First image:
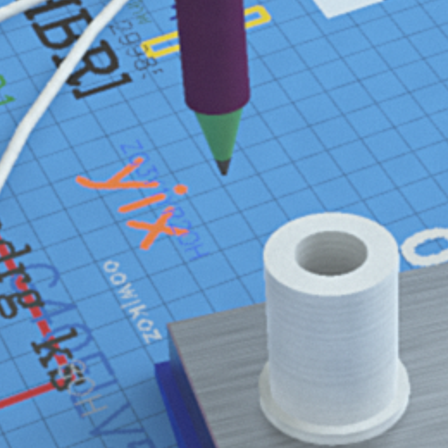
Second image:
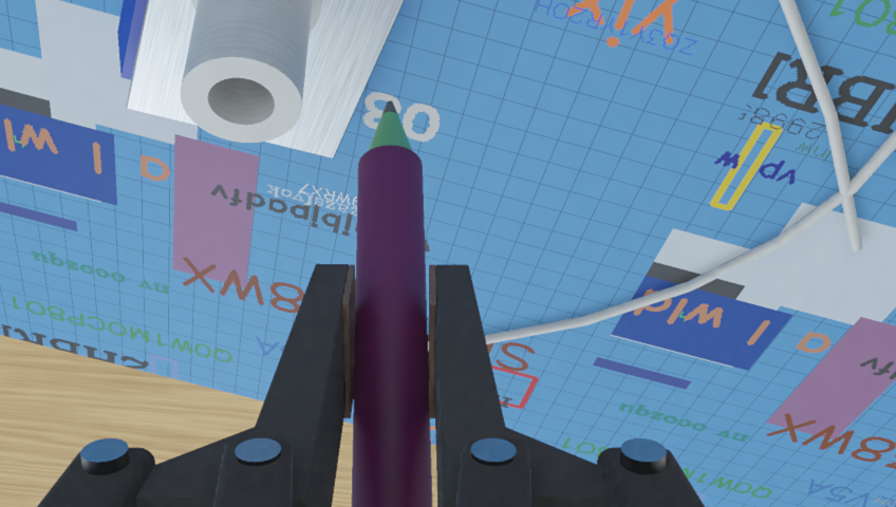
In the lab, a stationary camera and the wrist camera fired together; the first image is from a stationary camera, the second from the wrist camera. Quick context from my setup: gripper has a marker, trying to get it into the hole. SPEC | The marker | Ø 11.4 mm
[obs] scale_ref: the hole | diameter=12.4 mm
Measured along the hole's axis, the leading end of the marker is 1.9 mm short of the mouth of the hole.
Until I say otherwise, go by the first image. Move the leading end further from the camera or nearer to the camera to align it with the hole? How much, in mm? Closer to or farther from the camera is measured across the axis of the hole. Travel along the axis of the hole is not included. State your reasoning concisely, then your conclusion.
The first image: leading end at (224, 174), hole at (330, 253)
The second image: leading end at (389, 102), hole at (241, 101)
Let g be the gap along the axis, d the offset away from the first image's camera, and s the offset to the right in the first image
s ≈ -17.7 mm
In the first image it looks 14.3 mm out along the axis: 0.79 g + 0.61 d + 0.02 s = 14.3
In the second image it looks 26.6 mm across the axis (right is positive): 0.93 d - 0.37 s = 26.6
Solving: g = 1.9 mm, d = 21.6 mm
=> 21.6 mm nearer
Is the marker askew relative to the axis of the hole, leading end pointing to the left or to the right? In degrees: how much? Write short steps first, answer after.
Leading end at (224, 174)
30 mm back along its center line: (211, 25)
If it were straight, that would be at (214, 26)
The difference has a component of 3.6 px to the left
At about 6.03 px/mm, that's 3.6 / 6.03 = 0.6 mm
Its tail end leans asin(0.6 / 30) = 1° that way, so its leading end points to the right
=> 1 deg right
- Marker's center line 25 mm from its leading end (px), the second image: (390, 206)
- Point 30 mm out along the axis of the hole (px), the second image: (222, 228)
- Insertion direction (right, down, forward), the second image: [-0.01, -0.80, 0.60]
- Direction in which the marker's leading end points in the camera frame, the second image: [-0.04, -0.80, 0.60]
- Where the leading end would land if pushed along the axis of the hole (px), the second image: (390, 95)
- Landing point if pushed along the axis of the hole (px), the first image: (224, 182)
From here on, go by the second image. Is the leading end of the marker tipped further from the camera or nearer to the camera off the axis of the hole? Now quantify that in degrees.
1 deg further
